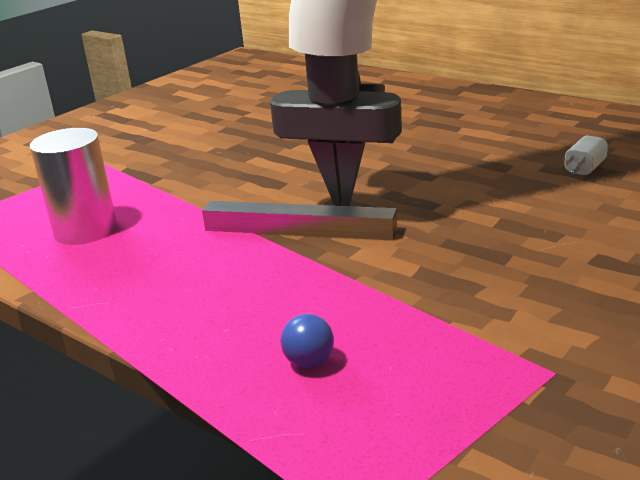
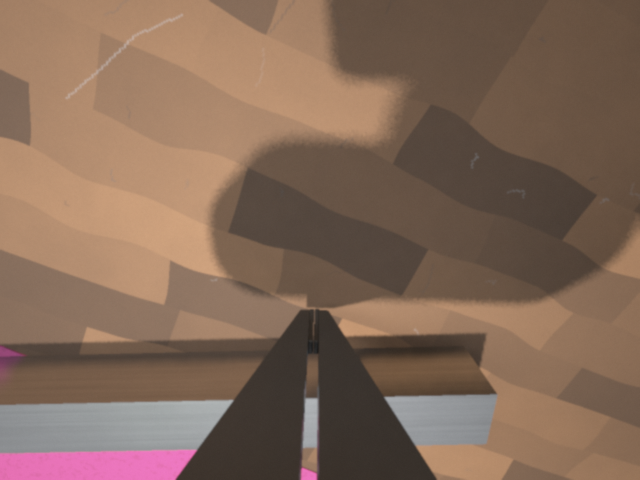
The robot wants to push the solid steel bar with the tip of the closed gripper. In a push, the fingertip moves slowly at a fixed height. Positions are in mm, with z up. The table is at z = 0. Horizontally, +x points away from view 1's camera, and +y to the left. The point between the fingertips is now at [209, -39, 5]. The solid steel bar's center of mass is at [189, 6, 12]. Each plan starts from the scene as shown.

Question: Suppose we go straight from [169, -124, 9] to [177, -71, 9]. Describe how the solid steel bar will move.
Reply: It slides along with almost no turn.

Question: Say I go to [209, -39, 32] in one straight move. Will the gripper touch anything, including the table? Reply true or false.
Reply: false

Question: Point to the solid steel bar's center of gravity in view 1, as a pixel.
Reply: [298, 219]

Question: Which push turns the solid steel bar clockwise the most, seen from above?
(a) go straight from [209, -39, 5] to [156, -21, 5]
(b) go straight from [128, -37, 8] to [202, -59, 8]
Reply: (a)

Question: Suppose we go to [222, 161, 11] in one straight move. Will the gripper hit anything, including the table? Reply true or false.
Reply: true

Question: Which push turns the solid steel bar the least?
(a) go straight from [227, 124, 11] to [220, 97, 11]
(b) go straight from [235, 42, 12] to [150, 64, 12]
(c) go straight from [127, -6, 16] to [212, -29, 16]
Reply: (a)

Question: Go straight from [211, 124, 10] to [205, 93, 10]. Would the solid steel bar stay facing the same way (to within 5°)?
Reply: Yes

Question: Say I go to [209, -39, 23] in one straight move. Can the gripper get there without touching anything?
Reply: Yes.

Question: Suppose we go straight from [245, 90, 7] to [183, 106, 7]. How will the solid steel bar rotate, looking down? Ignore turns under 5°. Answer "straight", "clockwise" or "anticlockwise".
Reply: anticlockwise

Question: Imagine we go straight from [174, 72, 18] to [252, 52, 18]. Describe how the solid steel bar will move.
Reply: It slides, and turns clockwise by about 30° (seen from above).

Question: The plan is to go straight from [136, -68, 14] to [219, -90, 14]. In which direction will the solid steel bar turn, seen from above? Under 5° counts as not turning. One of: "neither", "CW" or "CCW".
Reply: CCW

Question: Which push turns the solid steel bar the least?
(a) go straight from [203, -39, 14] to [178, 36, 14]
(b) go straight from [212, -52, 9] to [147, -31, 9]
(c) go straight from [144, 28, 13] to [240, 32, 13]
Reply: (a)
